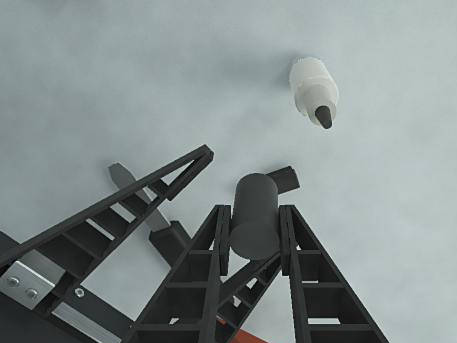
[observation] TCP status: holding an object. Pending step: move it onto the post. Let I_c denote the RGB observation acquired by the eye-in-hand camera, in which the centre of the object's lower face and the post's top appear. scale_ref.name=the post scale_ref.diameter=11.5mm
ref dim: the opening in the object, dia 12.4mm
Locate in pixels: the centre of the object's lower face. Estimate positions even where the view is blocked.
x=256, y=190
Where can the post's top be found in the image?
x=327, y=124
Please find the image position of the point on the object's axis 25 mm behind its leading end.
x=254, y=233
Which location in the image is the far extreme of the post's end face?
x=327, y=128
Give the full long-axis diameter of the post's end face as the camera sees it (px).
10 px
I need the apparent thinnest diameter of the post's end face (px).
9 px
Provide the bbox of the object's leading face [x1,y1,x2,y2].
[236, 172, 277, 207]
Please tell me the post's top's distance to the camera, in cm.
12.6 cm
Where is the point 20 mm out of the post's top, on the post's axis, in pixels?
x=337, y=150
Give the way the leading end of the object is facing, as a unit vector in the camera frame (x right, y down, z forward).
[0.03, -0.57, 0.82]
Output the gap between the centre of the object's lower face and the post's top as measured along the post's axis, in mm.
4.3 mm
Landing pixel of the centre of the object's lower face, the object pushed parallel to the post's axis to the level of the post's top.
x=256, y=184
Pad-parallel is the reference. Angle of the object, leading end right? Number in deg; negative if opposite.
1.8
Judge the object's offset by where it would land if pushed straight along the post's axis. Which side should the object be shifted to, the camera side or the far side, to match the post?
The camera side, 19.8 mm.
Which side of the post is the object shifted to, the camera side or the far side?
The far side, 19.8 mm.
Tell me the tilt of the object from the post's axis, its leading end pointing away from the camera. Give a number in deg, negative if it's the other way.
0.2
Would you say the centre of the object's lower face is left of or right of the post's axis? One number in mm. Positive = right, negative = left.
-28.4
